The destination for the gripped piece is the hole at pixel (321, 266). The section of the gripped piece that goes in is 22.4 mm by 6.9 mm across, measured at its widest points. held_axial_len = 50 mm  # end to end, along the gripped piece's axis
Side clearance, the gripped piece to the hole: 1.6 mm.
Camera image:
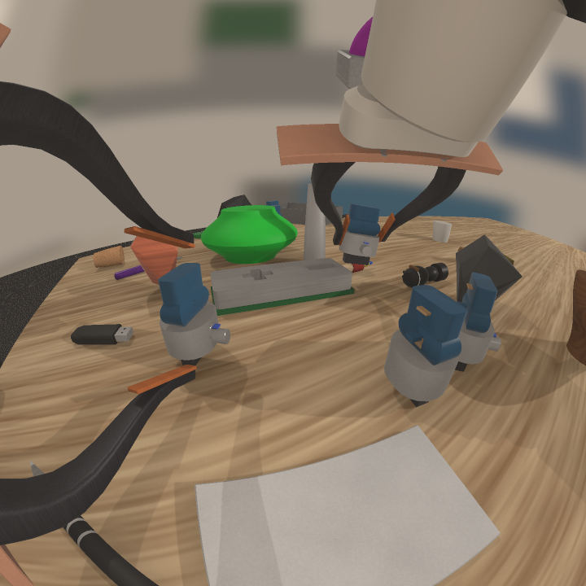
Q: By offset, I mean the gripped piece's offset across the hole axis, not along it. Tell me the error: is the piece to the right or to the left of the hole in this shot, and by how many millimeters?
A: To the right, 29.2 millimeters

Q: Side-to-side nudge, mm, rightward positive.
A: -29.2 mm

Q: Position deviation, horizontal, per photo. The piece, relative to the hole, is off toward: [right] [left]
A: Right

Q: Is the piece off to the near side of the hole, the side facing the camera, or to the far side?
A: far

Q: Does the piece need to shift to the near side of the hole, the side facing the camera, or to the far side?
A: near

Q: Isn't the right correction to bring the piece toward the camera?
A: Yes

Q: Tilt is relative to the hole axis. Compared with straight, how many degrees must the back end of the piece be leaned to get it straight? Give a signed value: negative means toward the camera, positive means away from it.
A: -3.6°

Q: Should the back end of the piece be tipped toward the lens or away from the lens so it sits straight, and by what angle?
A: Toward the lens, 3.6°

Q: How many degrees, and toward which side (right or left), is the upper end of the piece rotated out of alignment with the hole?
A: 5.7° to the right
